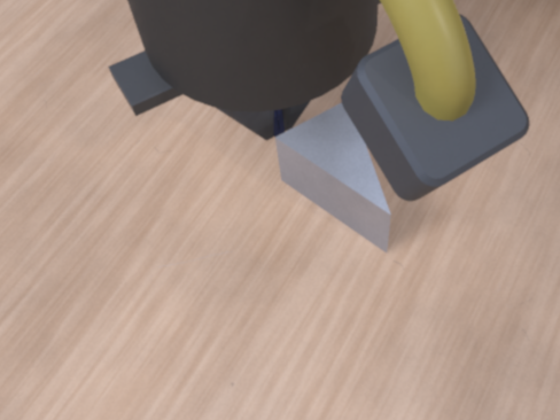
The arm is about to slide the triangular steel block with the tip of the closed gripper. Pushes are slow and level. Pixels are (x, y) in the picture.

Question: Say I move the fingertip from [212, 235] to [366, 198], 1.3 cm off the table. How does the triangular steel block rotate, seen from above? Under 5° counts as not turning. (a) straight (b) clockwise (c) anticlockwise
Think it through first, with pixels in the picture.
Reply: In the picture, it goes mostly right.
The center of mass is at [337, 170].
The push's line passes below the center of mass.
Pushing right, below the center of mass, turns it counterclockwise.
Answer: c
